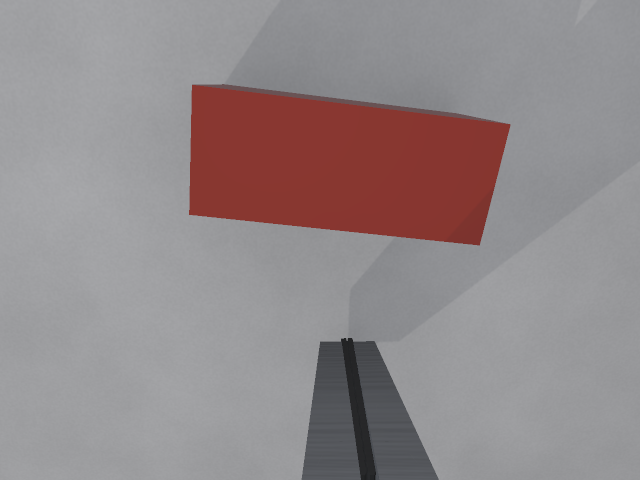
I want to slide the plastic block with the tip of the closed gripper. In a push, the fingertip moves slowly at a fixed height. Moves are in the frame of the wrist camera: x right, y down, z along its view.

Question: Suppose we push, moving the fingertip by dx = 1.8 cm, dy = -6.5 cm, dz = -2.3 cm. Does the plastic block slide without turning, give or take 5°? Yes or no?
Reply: No
